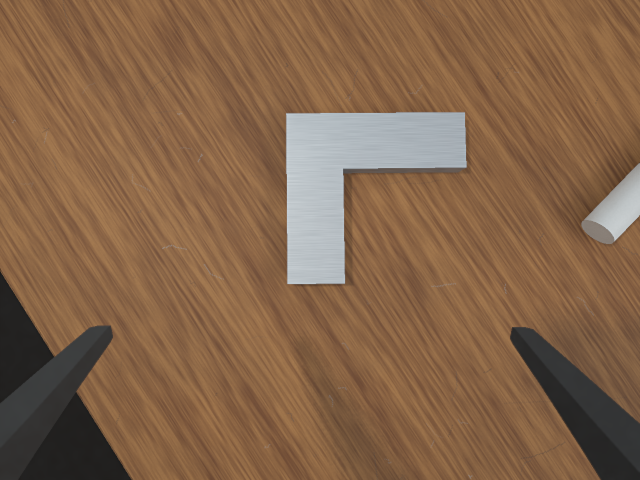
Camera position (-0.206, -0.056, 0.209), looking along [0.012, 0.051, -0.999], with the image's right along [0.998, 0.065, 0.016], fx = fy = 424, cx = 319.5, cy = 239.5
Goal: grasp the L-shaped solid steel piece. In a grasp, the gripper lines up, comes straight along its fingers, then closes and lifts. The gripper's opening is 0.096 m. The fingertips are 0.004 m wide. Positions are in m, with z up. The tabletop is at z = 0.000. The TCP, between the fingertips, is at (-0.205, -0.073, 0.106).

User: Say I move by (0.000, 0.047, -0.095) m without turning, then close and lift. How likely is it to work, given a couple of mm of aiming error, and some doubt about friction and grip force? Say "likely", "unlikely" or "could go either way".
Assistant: could go either way

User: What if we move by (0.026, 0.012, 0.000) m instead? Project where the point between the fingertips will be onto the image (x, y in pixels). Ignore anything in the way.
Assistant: (423, 290)

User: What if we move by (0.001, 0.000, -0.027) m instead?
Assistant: (315, 317)

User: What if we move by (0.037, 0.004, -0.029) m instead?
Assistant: (433, 311)

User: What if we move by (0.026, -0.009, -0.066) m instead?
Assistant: (377, 332)

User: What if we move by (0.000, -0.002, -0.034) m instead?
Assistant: (312, 319)

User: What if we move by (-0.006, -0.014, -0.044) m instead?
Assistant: (293, 350)

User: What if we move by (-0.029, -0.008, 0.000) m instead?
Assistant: (190, 356)
